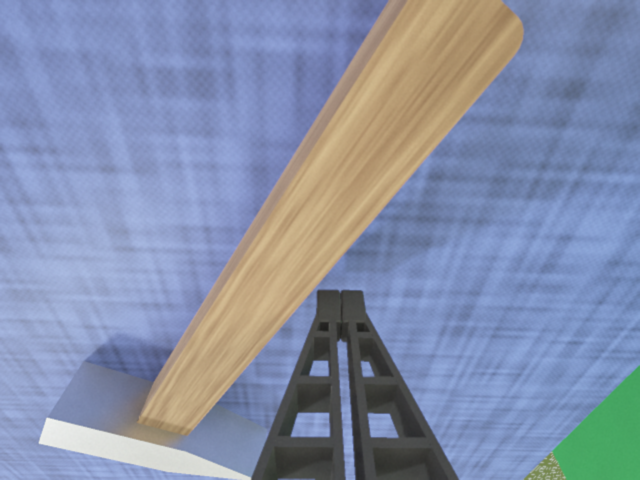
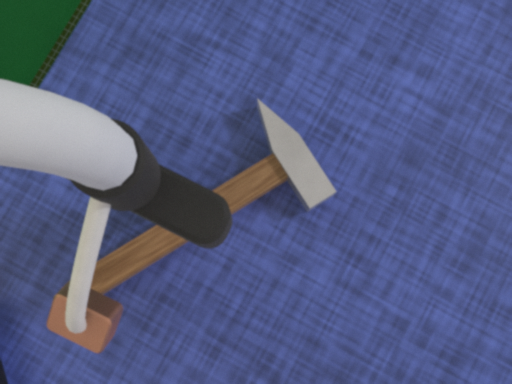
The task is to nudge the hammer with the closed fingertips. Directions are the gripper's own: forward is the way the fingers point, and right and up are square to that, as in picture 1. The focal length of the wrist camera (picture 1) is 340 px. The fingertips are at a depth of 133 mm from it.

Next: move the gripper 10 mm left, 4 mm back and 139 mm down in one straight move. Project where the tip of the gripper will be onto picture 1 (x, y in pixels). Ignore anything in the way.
(311, 462)

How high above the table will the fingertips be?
15 mm

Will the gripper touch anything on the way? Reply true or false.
false
